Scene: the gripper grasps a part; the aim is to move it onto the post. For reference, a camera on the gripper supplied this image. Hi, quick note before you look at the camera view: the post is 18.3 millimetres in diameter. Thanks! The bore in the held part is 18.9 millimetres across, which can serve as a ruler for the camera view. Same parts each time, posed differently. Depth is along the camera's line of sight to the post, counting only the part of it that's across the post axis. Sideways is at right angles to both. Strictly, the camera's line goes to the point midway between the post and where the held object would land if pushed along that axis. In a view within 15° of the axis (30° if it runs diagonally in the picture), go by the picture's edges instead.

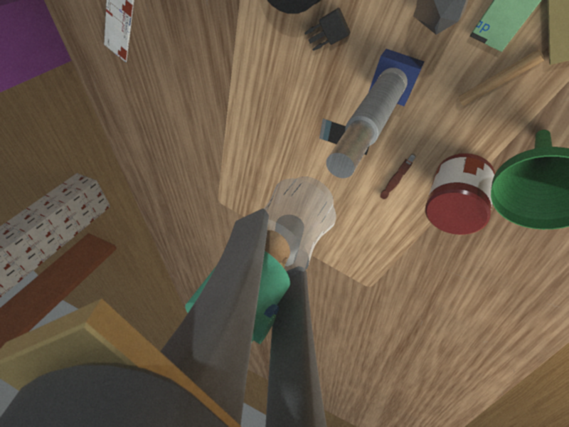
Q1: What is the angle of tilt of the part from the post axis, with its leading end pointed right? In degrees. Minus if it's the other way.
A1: 2
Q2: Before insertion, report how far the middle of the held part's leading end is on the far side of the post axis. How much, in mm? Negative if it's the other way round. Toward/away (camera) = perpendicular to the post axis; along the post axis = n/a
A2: 6.7
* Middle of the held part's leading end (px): [312, 195]
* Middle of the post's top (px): [340, 165]

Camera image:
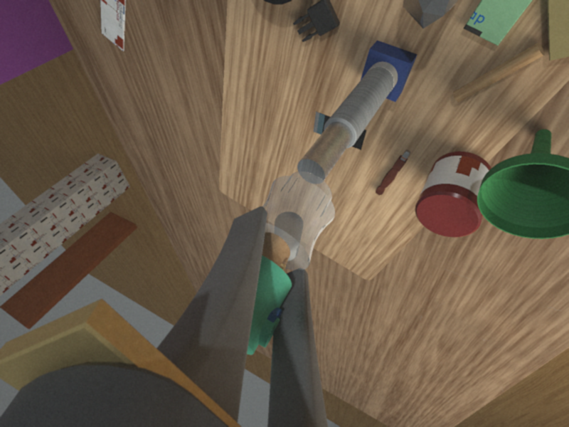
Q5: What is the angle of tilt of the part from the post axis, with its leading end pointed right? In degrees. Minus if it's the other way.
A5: -4
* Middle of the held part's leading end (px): [310, 188]
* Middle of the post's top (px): [310, 171]
